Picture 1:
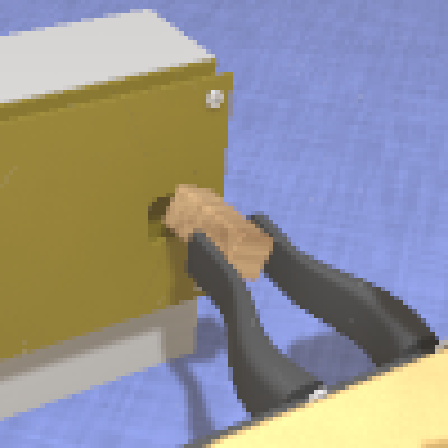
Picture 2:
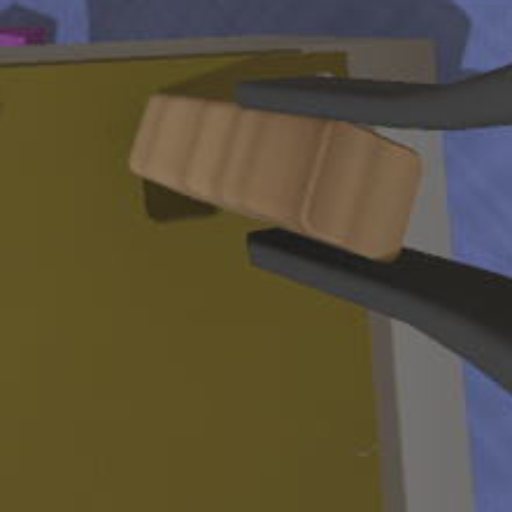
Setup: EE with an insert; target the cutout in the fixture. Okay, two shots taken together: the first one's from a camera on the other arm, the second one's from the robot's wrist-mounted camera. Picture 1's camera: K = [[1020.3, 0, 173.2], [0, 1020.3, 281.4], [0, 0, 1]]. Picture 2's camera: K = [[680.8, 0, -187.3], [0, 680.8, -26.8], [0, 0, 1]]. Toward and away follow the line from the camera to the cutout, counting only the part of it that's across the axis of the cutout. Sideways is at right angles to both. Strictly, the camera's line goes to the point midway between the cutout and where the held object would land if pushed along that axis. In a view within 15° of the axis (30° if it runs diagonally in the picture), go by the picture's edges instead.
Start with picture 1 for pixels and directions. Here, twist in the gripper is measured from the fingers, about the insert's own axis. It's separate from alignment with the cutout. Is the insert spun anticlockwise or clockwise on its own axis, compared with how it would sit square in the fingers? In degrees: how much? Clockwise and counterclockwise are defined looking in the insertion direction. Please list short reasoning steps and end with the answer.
Across its tip, its midline runs from [178, 227] to [196, 186]
Square in the fingers, that would run from [186, 226] to [187, 186]
So it's rolled about 25° clockwise
Final answer: Clockwise, 25°
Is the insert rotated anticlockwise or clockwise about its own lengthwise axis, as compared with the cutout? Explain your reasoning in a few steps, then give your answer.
Across its tip, its midline runs from [178, 227] to [196, 186]
Matched to the cutout, that would run from [186, 226] to [187, 186]
So it's rolled about 25° clockwise
Final answer: Clockwise
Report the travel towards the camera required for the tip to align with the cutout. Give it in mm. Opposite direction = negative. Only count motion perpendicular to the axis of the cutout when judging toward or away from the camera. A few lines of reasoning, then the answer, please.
Picture 1: tip at [187, 206], cutout at [171, 217]
Picture 2: tip at [173, 143], cutout at [186, 170]
Let g be the gap along the axis, d the offset away from picture 1's camera, and s the offset downward in picture 1
s ≈ -4.9 mm
In picture 1 it looks 1.1 mm out along the axis: 0.7 g + 0.71 d + 0.01 s = 1.1
In picture 2 it looks -3.2 mm across the axis (down is positive): -0.84 d + 0.54 s = -3.2
Solving: g = 1.0 mm, d = 0.7 mm
Final answer: 0.7
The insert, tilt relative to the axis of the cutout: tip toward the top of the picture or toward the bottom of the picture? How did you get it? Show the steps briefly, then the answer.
Tip at [187, 206]
20 mm back along its center line: [228, 241]
If it were straight, that would be at [227, 245]
The difference has a component of 3.3 px toward the top of the picture
At about 3.93 px/mm, that's 3.3 / 3.93 = 0.8 mm
Its rear end leans asin(0.8 / 20) = 2° that way, so its tip points toward the bottom of the picture
Final answer: Down
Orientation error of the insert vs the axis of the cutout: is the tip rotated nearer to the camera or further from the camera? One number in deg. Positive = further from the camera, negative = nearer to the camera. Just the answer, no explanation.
2
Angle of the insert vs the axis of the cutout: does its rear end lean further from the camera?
No
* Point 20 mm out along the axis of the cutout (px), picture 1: [210, 255]
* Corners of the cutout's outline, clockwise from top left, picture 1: [149, 201], [195, 189], [192, 232], [148, 245]
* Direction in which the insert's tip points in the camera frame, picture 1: [-0.51, -0.49, 0.70]
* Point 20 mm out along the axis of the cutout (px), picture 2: [310, 206]
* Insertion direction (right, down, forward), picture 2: [-0.21, 0.07, 0.98]
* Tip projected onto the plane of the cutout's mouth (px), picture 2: [168, 142]
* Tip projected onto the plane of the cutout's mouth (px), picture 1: [185, 205]
